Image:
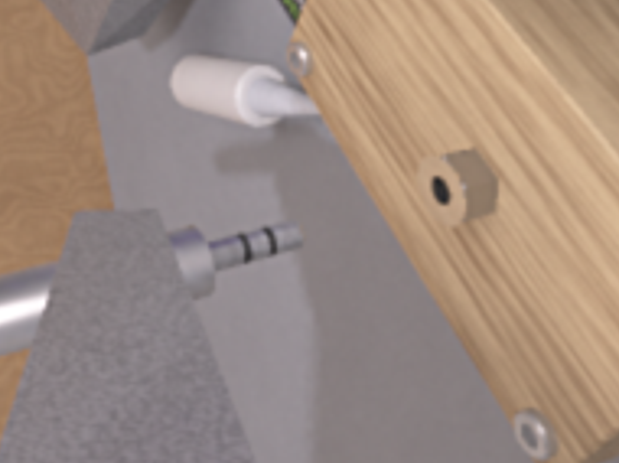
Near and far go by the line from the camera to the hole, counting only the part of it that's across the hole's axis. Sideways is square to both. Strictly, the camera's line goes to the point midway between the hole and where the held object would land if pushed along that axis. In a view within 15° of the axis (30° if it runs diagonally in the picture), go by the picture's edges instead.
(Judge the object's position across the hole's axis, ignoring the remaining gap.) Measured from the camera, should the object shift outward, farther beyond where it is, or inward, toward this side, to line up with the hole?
Outward

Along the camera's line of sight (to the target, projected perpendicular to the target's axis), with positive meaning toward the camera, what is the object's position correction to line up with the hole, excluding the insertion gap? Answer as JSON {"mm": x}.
{"mm": -6.7}

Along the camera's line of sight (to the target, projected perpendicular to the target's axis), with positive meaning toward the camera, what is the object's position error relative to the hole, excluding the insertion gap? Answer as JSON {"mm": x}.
{"mm": 6.7}
